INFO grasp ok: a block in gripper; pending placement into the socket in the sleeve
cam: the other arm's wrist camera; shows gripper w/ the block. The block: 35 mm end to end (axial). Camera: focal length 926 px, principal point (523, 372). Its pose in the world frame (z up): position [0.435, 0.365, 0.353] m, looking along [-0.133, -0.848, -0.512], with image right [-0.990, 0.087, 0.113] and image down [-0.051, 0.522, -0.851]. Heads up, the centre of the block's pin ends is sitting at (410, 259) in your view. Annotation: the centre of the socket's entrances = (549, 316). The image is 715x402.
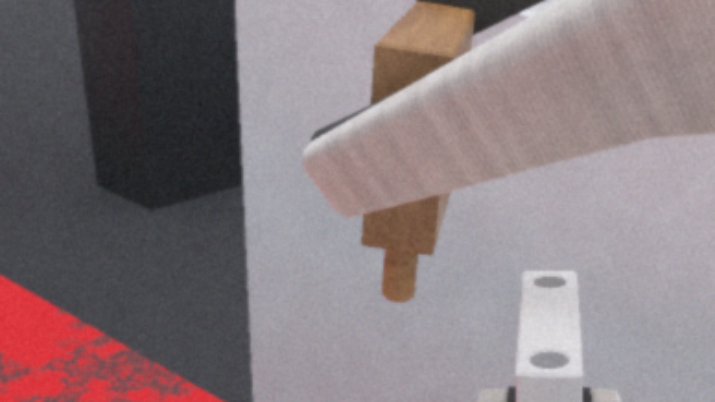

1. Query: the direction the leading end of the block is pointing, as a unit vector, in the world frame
[0.04, 0.04, -1.00]
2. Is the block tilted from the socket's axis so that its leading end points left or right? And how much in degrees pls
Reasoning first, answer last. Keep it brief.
Leading end at (410, 259)
30 mm back along its center line: (429, 59)
If it were straight, that would be at (395, 56)
The difference has a component of 33.2 px right
At about 7.22 px/mm, that's 33.2 / 7.22 = 4.6 mm
Its back end leans asin(4.6 / 30) = 9° that way, so its leading end points left
Answer: left, 9°
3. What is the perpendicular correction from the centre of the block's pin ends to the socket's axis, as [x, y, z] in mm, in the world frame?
[-21.1, 3.1, 2.7]
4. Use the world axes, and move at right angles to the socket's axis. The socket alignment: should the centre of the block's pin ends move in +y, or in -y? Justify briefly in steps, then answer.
Move right ≈ 21.4 mm, along [-0.99, 0.03, 0.12]
Move away from the camera ≈ -2.5 mm, along [-0.04, -1.00, -0.06]
y: 21.4 × 0.03 + -2.5 × -1.0 = 3.1 mm
Answer: +y
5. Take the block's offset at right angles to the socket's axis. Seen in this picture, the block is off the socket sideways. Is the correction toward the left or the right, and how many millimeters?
Toward the right, 21.4 mm
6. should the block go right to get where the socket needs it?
yes
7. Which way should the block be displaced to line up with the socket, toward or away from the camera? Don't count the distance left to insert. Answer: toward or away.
toward
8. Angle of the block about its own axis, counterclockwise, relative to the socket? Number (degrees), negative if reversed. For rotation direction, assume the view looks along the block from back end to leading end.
1
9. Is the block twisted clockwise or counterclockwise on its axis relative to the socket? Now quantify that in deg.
counterclockwise, 1°
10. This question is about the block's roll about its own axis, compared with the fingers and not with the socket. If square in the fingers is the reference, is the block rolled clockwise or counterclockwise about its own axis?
counterclockwise
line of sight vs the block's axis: 68°
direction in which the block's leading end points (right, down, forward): [-0.14, 0.87, 0.47]
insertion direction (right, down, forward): [0.01, 0.88, 0.47]
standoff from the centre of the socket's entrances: 9.2 mm
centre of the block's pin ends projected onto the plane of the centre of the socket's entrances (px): (414, 314)
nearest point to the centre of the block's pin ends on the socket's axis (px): (549, 261)
